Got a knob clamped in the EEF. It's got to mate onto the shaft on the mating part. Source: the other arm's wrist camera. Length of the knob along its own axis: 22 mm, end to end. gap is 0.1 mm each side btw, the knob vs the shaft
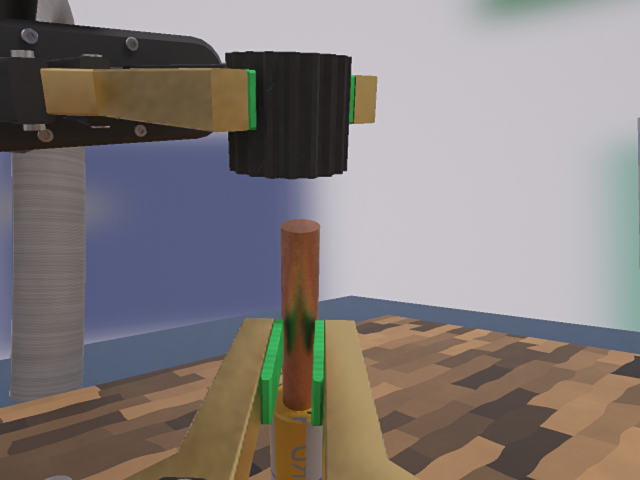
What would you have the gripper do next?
Swing the knob's rear end 4° towards the camera, pivoting on its leading end. Move the knob 2.6 mm right and 1.5 mm towards the camera. Then guide it straight on.
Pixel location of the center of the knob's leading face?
(288, 168)
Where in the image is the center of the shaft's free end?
(300, 225)
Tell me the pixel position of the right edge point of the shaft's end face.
(320, 225)
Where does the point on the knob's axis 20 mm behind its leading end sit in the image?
(288, 68)
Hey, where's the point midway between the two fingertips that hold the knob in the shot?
(307, 100)
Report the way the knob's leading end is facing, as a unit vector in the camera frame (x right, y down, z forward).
[-0.02, 0.95, 0.31]
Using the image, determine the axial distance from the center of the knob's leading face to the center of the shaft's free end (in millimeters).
12.6 mm
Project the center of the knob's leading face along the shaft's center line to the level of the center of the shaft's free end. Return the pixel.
(288, 223)
